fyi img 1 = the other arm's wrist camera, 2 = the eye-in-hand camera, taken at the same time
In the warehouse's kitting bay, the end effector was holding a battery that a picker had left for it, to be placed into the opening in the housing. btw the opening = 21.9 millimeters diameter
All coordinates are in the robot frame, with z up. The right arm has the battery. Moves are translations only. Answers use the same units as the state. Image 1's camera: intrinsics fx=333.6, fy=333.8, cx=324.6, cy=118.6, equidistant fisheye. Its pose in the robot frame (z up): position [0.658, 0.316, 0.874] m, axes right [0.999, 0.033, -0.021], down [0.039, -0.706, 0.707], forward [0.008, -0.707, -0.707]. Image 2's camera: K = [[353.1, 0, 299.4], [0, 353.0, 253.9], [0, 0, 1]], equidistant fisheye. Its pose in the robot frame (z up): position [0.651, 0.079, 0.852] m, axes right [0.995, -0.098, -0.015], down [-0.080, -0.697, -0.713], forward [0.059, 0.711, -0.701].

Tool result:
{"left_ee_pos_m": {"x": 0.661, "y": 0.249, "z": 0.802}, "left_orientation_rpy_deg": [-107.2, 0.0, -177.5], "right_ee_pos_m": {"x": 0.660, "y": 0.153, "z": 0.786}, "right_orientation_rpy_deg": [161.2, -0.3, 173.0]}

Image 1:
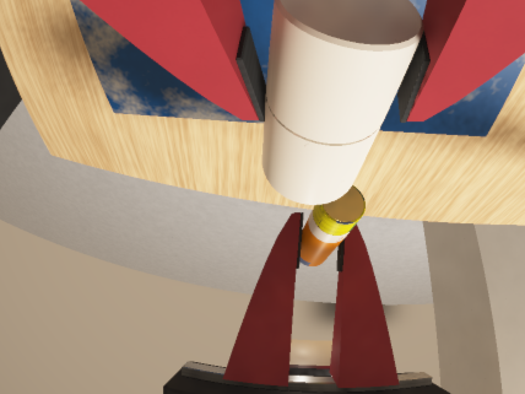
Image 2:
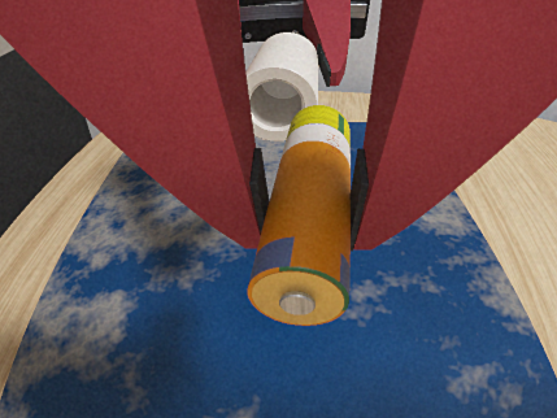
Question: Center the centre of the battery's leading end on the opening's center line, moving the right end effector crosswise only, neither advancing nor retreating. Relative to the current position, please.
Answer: {"x": -0.018, "y": 0.003, "z": -0.001}
